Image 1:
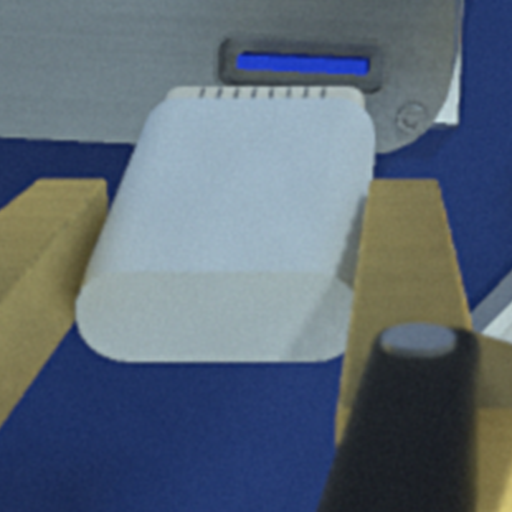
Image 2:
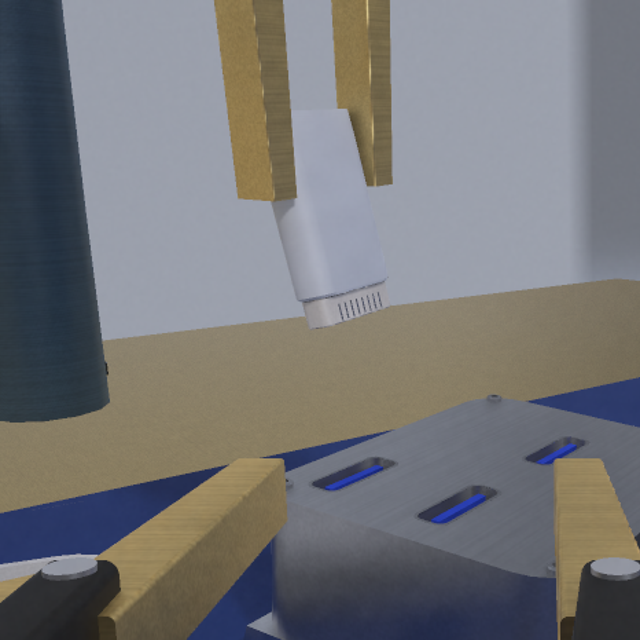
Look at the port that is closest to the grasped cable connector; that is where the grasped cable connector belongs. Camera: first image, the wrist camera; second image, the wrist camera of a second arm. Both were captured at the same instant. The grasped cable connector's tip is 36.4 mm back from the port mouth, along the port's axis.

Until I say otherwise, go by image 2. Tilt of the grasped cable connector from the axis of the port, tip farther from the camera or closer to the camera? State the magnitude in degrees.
closer, 7°
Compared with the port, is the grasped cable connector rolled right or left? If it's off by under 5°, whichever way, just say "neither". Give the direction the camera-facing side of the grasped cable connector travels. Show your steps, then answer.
Across its tip, its midline runs from [339, 319] to [363, 315]
Matched to the port, that would run from [340, 319] to [362, 315]
So it's rolled about 2° right
Answer: neither
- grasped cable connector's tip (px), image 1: [265, 111]
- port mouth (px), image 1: [301, 65]
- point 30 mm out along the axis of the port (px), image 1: [267, 95]
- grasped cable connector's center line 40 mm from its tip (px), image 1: [223, 296]
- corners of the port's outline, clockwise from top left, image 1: [218, 36], [385, 44], [383, 95], [217, 87]
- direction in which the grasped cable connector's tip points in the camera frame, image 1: [0.00, -0.42, 0.91]
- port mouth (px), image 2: [354, 473]
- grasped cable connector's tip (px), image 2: [351, 317]
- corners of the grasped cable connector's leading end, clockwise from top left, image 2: [305, 330], [371, 309], [394, 305], [329, 326]
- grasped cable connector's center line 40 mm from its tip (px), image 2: [305, 131]
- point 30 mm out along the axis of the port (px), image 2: [357, 346]
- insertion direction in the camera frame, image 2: [-0.07, 0.95, 0.29]
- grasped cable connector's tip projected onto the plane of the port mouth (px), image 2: [349, 473]
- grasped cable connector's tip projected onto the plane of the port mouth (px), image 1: [306, 73]
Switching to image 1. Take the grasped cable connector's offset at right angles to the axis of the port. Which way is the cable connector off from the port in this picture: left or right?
right
